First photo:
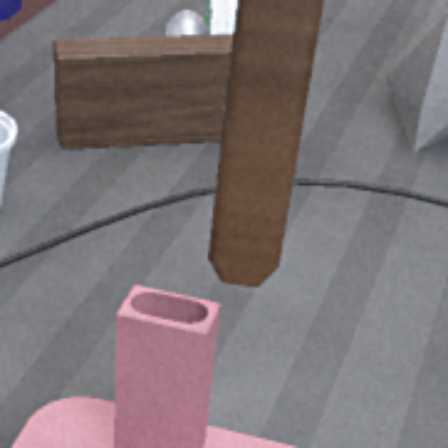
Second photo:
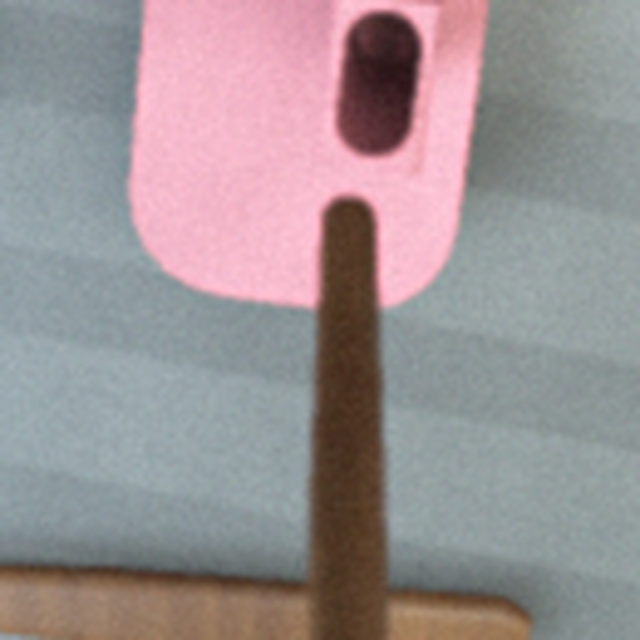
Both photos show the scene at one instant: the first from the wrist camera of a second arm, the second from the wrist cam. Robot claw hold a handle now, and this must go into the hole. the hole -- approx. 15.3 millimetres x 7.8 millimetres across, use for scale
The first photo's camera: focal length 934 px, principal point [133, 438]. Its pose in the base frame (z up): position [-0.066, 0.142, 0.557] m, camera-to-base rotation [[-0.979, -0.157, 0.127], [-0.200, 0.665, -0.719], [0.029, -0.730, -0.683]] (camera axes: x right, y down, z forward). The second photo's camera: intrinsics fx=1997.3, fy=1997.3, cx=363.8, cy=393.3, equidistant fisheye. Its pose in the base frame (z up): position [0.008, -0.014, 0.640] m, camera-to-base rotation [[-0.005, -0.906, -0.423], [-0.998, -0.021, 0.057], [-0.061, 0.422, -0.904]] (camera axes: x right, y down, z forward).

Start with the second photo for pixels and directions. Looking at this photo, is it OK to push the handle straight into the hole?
Not yet. Swing the handle's back end 3.8° left, pivoting on its leading end. Roll it 7.6° clockwise, as seen from its back end. Move the handle 13.1 mm towards the camera. Then slide it straight in.
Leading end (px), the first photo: [240, 281]
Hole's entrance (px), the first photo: [169, 307]
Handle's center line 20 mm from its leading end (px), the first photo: [255, 175]
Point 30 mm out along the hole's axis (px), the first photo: [179, 160]
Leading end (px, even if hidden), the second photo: [349, 242]
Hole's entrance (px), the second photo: [378, 84]
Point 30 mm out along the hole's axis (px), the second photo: [358, 184]
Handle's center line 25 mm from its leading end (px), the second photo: [349, 351]
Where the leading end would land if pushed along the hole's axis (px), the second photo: [356, 209]
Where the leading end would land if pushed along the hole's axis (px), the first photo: [235, 323]
